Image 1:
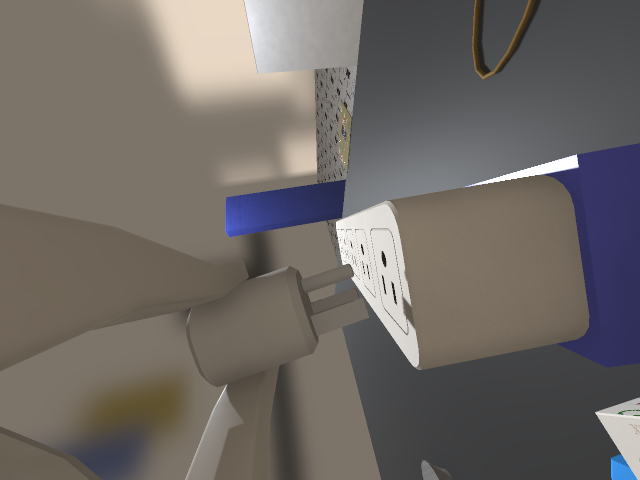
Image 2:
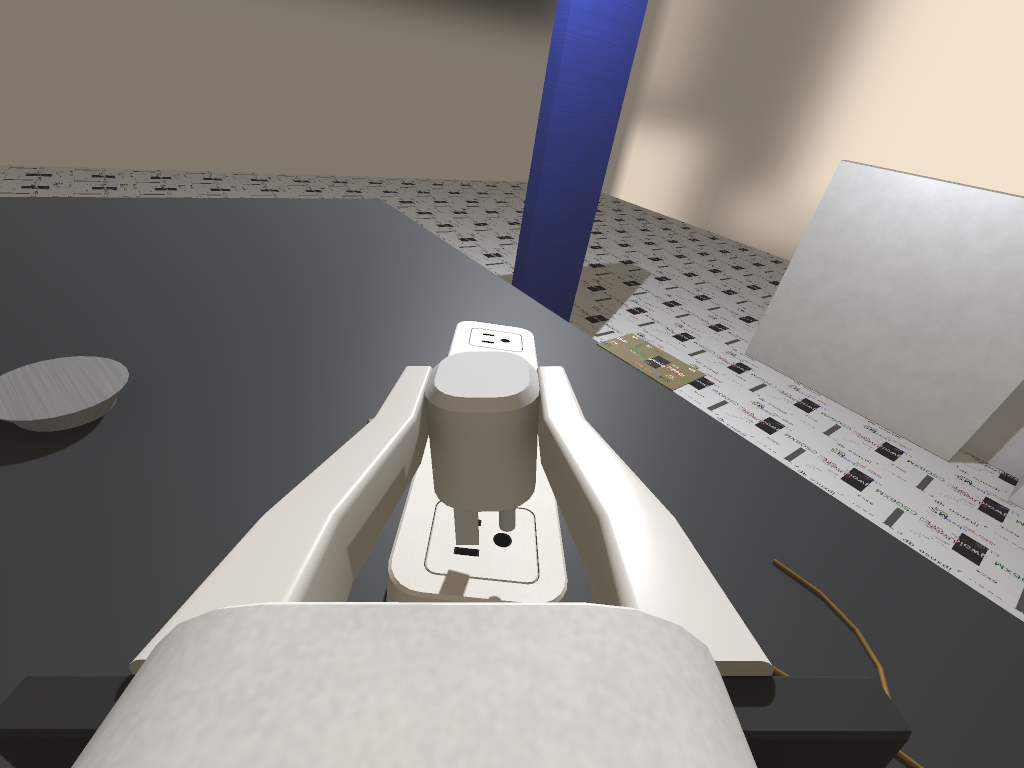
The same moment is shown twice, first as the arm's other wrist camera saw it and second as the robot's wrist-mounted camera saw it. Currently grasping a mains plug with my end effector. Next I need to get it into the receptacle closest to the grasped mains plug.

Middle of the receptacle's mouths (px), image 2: (484, 537)
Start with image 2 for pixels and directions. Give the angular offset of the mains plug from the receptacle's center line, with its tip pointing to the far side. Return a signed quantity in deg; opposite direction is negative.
2
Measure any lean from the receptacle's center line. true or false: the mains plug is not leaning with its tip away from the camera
false
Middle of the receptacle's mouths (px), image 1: (386, 274)
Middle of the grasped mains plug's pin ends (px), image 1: (357, 286)
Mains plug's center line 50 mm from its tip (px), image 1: (211, 337)
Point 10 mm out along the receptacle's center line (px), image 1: (359, 279)
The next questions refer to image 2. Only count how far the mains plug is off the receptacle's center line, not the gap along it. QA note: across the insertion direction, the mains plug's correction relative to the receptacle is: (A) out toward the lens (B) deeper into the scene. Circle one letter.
B
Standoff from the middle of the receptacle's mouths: 11.9 mm
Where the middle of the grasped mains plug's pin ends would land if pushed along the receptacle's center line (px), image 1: (392, 279)
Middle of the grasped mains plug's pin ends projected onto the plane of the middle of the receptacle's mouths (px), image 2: (482, 555)
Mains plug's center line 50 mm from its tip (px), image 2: (483, 373)
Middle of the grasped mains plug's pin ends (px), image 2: (487, 526)
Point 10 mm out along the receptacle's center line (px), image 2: (488, 514)
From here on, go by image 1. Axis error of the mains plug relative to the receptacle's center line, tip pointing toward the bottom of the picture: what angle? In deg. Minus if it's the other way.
-9
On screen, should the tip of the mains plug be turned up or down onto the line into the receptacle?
down
